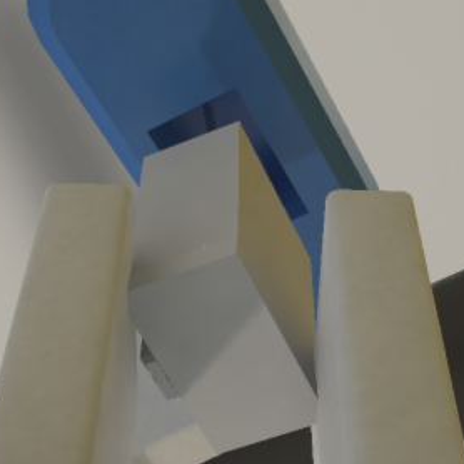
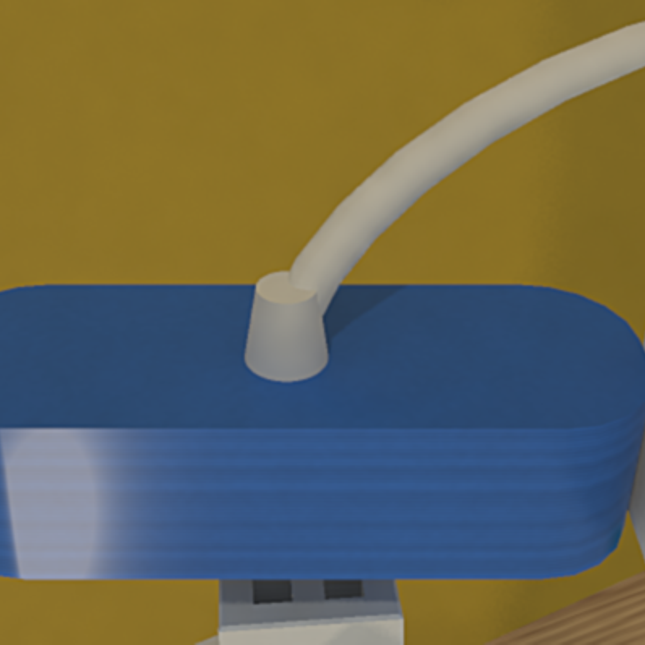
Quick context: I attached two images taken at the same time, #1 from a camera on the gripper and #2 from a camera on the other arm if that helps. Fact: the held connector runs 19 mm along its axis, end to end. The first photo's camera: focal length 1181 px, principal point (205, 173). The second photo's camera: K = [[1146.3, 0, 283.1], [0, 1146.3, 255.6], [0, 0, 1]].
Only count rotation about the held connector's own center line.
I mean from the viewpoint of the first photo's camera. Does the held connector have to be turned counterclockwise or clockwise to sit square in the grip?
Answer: clockwise

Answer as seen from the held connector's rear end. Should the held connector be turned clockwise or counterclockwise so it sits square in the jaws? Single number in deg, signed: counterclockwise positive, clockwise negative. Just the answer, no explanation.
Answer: -25

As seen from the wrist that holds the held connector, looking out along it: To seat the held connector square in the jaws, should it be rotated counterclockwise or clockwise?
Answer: clockwise

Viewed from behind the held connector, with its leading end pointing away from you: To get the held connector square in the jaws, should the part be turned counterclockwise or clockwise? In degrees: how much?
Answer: clockwise, 25°
